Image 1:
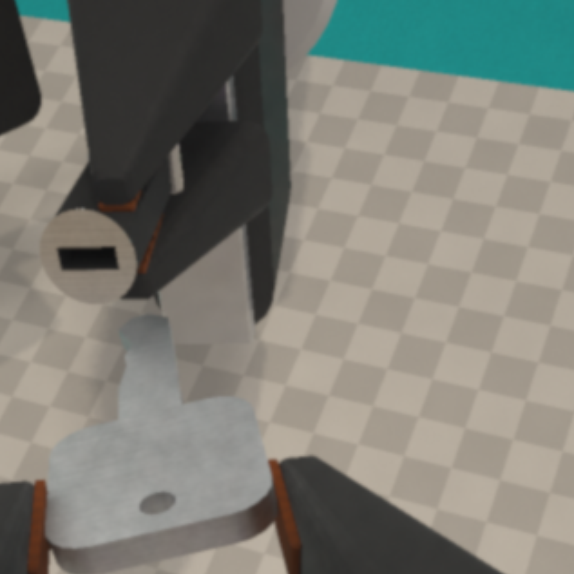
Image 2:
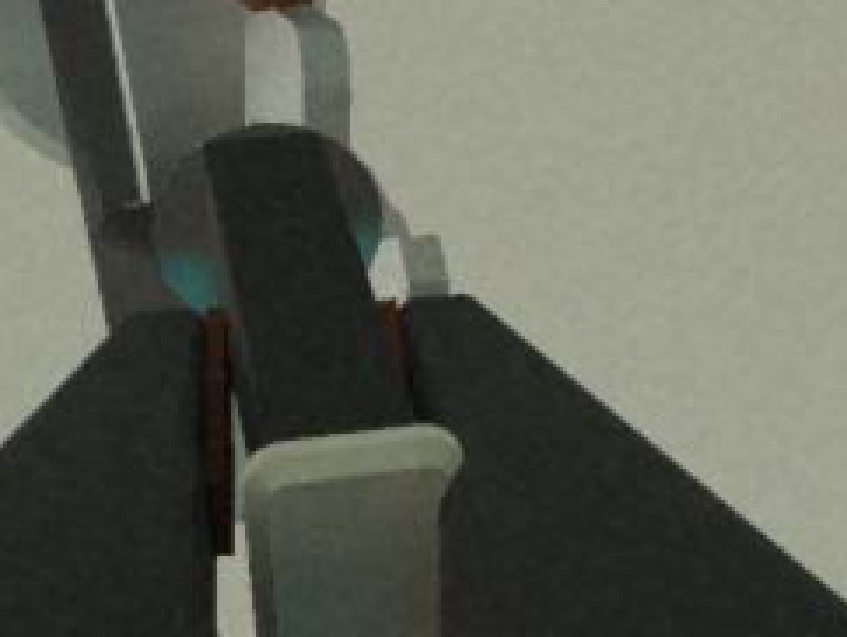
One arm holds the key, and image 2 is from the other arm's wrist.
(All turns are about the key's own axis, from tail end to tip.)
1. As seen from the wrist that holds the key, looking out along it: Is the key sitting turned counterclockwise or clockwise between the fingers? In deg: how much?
counterclockwise, 9°

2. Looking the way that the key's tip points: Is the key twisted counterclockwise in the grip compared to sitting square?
yes

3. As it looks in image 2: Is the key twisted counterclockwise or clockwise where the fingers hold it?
clockwise

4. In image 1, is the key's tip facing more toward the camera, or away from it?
away

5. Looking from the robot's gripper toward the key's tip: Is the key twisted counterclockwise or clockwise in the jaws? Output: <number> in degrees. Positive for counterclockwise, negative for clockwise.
9
